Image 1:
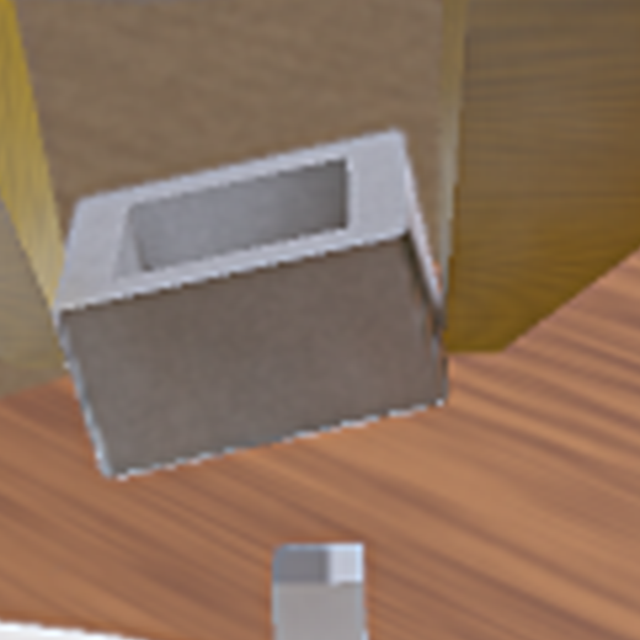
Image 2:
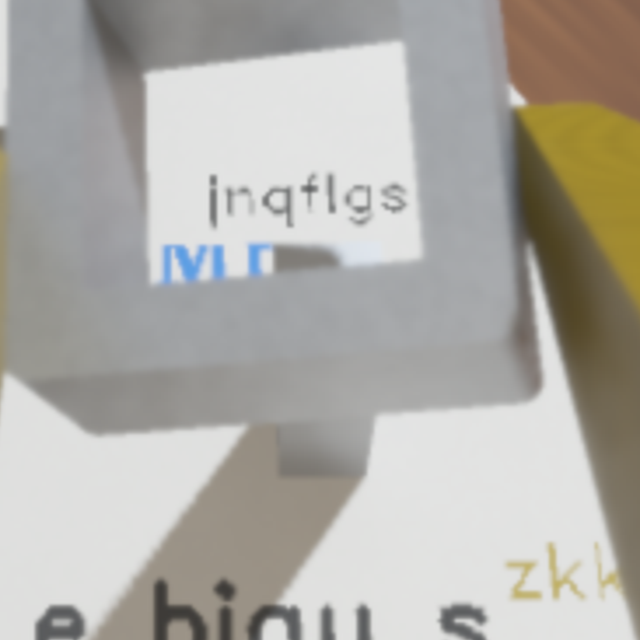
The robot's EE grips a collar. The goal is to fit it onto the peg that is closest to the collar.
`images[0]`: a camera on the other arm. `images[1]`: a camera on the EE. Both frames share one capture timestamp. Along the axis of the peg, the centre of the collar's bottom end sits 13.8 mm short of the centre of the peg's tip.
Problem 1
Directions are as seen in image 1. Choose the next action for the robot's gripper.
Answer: Tilt the collar's tail end 12° right, pivoting on its lower end. Then slide it straight on.
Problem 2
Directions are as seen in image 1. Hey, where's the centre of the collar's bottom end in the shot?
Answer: (280, 378)
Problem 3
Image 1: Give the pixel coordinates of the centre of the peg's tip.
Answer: (317, 563)
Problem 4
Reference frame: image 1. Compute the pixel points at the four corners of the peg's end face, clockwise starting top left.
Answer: (274, 545), (363, 542), (362, 581), (271, 584)
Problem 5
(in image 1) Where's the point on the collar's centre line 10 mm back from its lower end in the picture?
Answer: (243, 245)
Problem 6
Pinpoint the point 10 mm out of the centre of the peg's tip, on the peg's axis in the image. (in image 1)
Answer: (311, 435)
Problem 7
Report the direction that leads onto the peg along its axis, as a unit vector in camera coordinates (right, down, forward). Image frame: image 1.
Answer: [-0.02, 0.90, 0.43]
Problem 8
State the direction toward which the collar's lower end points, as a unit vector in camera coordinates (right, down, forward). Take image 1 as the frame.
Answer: [0.18, 0.88, 0.44]
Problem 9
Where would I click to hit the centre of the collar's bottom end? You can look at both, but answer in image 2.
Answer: (293, 194)
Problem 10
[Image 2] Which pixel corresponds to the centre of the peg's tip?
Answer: (328, 296)
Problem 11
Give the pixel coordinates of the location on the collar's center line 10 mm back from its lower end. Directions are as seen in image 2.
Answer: (251, 128)
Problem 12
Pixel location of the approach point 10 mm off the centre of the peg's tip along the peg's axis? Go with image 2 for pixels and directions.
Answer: (332, 243)
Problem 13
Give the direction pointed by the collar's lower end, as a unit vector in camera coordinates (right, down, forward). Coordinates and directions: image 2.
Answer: [0.28, 0.47, 0.84]
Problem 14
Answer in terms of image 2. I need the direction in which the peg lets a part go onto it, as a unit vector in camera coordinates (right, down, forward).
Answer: [0.08, 0.49, 0.87]
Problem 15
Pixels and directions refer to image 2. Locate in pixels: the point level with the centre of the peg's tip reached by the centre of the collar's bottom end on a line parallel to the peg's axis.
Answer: (292, 272)
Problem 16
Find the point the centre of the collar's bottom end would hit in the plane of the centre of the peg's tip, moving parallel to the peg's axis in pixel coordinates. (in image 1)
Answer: (289, 555)
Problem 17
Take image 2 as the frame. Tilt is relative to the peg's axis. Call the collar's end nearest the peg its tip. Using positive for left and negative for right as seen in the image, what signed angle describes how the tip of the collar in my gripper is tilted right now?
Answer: -12°
